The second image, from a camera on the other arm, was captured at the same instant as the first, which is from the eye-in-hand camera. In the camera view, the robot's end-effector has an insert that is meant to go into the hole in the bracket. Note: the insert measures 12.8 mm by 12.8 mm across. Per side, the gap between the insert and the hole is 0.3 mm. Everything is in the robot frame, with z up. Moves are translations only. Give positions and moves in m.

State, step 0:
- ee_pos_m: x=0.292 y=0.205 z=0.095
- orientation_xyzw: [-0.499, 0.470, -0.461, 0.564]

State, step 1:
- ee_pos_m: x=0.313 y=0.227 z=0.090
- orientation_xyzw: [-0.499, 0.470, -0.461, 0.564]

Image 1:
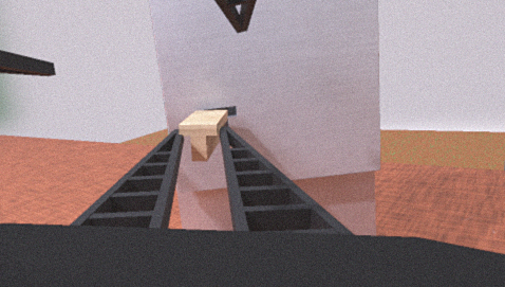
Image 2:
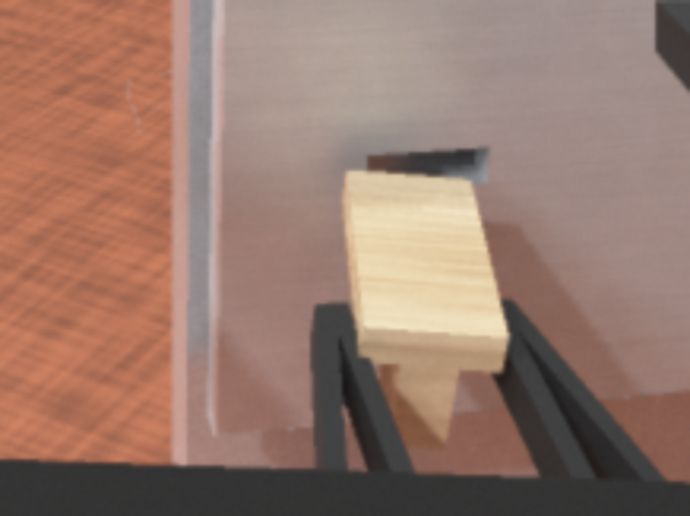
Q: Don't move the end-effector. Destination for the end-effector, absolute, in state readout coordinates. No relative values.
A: x=0.313 y=0.227 z=0.090
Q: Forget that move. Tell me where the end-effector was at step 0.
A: x=0.292 y=0.205 z=0.095
